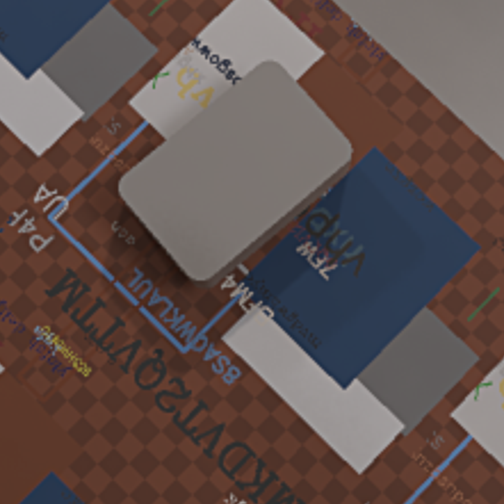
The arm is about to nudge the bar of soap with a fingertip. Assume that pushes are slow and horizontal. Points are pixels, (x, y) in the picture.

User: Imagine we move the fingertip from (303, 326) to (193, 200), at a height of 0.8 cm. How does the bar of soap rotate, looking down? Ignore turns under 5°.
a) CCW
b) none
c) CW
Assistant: c
